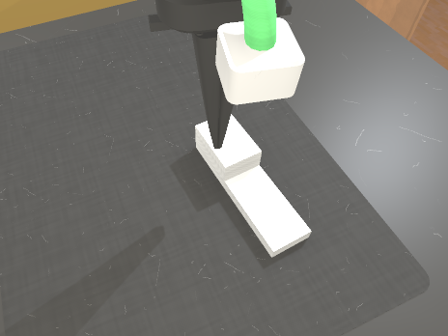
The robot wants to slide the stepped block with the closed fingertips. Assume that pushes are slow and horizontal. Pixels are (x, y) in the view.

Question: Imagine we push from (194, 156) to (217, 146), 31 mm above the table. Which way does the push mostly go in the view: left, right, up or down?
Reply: right

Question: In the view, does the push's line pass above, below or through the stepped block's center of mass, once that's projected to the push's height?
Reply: Above it

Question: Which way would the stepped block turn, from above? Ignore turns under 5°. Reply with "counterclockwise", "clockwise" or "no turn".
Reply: clockwise
